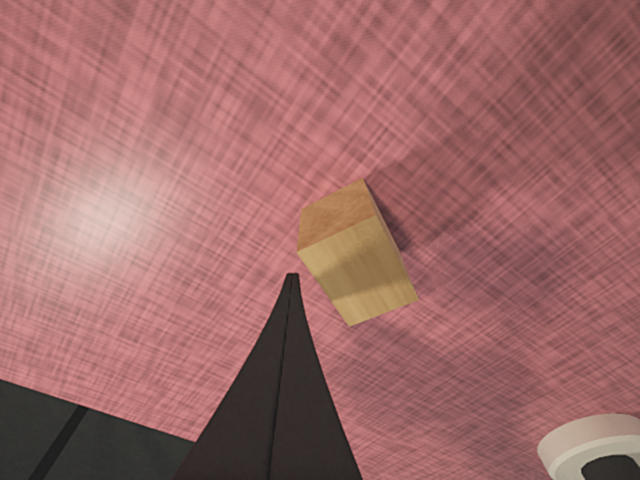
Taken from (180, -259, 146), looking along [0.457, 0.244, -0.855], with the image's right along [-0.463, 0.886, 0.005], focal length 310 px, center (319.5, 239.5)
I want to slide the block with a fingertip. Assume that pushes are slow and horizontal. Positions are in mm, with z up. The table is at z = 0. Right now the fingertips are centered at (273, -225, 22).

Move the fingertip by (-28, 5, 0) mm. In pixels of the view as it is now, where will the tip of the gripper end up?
(328, 240)

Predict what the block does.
It slides, and turns clockwise by about 30° (seen from above).
